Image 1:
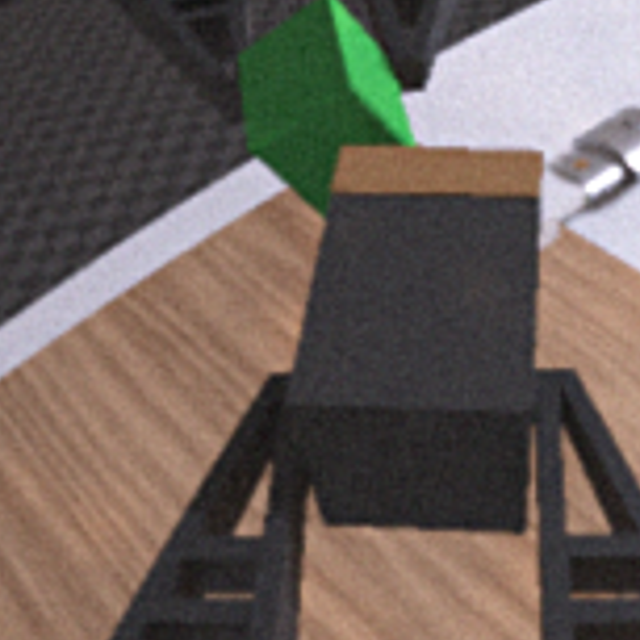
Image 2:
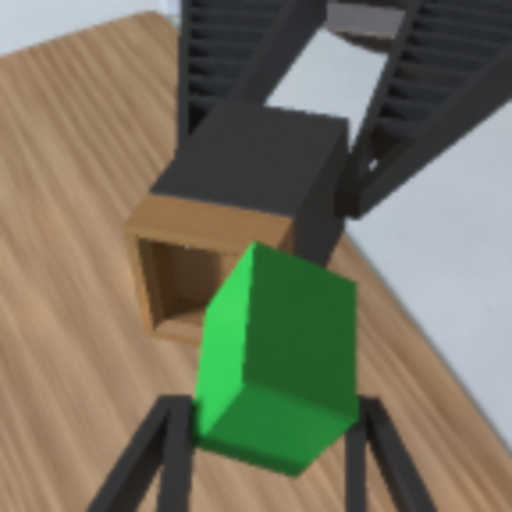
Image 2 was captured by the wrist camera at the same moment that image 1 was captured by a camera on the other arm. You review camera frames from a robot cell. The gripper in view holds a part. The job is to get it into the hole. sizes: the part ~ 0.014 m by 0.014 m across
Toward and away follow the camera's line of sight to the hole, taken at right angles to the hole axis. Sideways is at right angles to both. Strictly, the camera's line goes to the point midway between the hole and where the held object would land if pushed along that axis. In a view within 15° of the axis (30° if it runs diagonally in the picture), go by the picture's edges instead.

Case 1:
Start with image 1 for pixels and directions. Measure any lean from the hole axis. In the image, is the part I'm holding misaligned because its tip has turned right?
Yes
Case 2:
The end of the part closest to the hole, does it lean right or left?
It leans right.
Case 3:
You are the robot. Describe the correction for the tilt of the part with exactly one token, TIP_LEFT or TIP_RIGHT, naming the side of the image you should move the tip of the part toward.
TIP_LEFT
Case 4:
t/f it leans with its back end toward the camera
false
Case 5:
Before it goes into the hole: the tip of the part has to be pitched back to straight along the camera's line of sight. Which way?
Away from the lens
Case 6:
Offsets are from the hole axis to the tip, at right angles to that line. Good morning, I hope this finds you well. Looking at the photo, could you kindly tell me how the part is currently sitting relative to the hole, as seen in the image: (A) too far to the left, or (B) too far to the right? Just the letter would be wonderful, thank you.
A
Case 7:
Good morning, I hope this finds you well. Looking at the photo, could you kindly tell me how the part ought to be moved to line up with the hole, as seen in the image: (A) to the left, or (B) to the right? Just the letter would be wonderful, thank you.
B
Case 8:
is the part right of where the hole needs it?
no
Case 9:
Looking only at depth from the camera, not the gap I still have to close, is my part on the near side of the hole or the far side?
It's on the near side.
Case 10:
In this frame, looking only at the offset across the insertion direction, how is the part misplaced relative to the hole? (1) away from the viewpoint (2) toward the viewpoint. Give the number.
2
